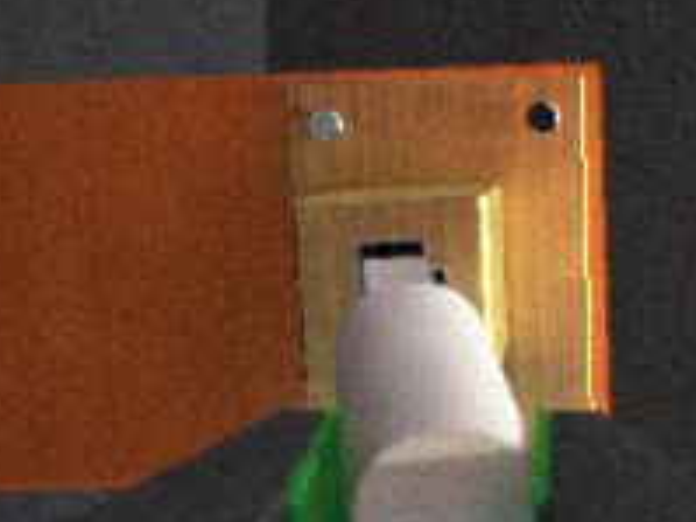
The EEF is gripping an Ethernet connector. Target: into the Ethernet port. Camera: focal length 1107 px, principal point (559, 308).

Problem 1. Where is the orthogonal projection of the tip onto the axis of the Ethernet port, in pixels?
(388, 301)
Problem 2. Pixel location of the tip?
(395, 308)
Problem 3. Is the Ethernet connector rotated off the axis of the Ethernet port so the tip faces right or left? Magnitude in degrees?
13° left
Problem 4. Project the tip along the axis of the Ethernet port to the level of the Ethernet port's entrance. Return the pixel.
(400, 303)
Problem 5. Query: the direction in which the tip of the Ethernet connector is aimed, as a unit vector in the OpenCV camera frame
[-0.22, -0.37, 0.90]
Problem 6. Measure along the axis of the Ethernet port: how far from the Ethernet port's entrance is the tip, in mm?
Hard to tell when looking along the axis: probably 0 to 10 mm. A side view would settle it.
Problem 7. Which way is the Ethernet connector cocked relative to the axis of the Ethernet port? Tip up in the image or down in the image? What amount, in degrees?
13° up
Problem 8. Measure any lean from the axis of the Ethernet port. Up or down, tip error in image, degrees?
Up 13°
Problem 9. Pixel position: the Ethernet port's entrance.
(393, 297)
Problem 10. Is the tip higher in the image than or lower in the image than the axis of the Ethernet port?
lower
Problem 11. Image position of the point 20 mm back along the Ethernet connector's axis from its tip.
(414, 389)
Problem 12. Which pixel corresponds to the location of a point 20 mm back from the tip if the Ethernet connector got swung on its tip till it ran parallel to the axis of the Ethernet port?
(362, 342)
